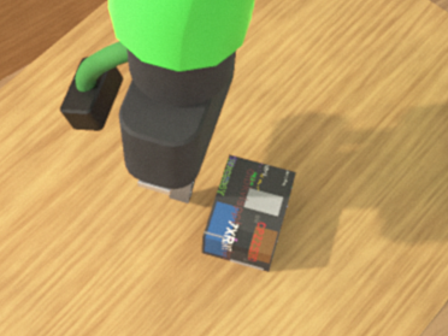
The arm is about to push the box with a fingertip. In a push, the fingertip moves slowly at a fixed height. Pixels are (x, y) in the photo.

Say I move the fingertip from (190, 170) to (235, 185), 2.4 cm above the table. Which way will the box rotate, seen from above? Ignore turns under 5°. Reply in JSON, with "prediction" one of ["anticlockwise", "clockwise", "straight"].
{"prediction": "clockwise"}
